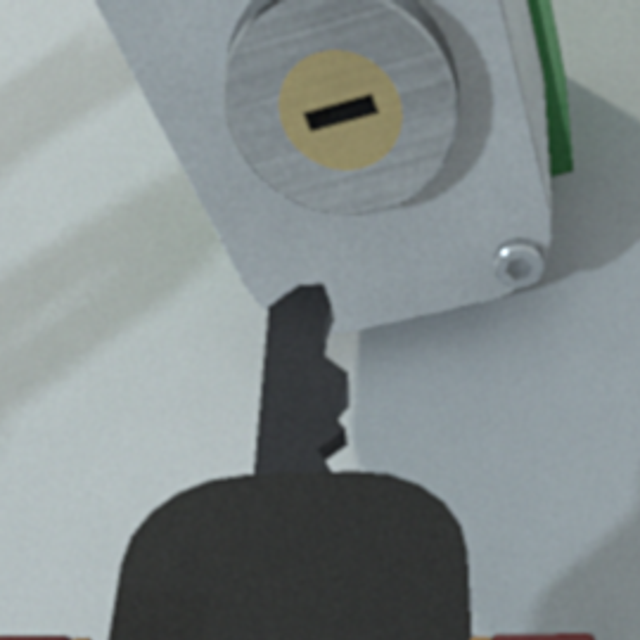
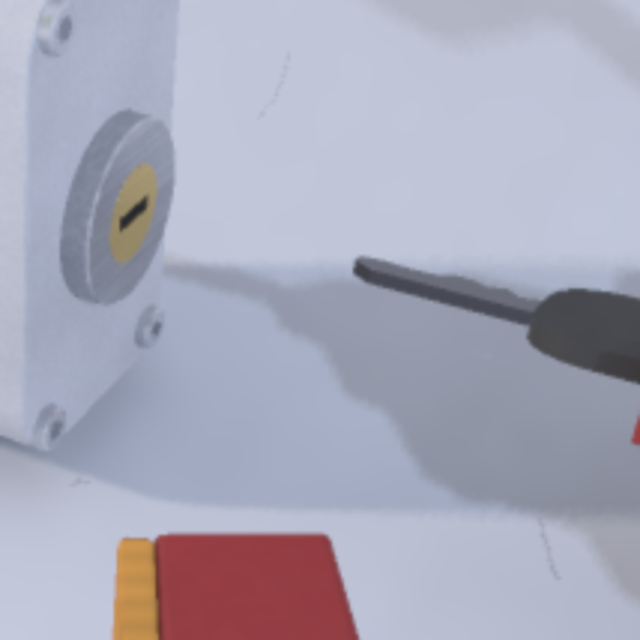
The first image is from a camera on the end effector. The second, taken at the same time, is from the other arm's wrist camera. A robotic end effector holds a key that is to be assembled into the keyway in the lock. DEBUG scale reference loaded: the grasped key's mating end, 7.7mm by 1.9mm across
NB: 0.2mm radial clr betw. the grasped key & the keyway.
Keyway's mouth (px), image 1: (340, 112)
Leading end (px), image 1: (312, 292)
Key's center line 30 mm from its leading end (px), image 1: (298, 537)
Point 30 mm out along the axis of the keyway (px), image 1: (321, 288)
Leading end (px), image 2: (356, 264)
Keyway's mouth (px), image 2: (133, 213)
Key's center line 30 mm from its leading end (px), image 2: (583, 324)
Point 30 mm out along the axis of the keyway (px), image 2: (335, 271)
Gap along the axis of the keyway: 33 mm
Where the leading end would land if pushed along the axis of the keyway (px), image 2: (134, 201)
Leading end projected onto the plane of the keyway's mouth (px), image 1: (335, 97)
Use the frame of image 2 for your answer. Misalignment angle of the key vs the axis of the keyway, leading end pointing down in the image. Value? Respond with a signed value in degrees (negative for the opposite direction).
+0.9
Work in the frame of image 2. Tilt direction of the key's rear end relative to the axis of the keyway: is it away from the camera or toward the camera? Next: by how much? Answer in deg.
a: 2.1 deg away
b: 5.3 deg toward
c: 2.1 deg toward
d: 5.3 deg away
a
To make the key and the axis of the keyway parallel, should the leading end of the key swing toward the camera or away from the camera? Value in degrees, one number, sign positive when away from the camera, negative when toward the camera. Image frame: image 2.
+2.1
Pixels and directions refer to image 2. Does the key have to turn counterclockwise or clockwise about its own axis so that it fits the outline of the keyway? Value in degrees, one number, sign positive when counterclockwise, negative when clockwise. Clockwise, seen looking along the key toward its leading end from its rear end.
+14.9
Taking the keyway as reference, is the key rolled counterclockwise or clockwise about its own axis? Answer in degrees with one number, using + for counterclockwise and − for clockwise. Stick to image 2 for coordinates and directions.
-14.9
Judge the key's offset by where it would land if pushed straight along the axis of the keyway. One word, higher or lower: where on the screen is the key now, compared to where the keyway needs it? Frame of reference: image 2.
higher
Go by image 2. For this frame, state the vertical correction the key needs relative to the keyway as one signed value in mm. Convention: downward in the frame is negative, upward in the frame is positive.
-2 mm
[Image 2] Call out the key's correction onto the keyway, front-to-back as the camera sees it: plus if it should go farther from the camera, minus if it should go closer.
+1 mm
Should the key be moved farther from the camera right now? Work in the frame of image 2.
Yes
